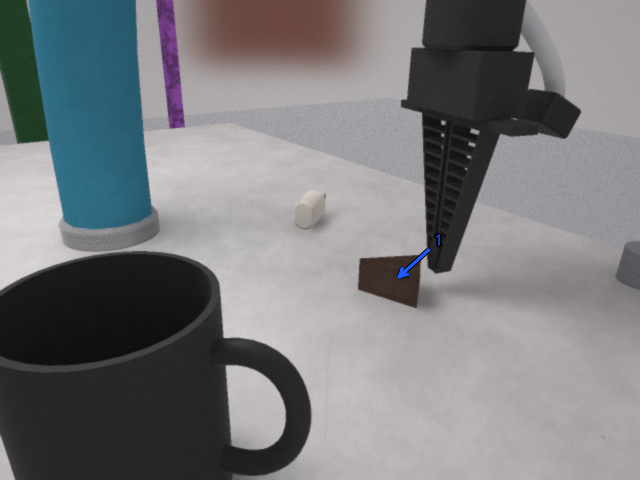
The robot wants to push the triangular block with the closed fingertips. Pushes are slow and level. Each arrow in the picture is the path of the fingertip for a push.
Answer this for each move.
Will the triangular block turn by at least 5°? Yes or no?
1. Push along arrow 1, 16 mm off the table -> Yes
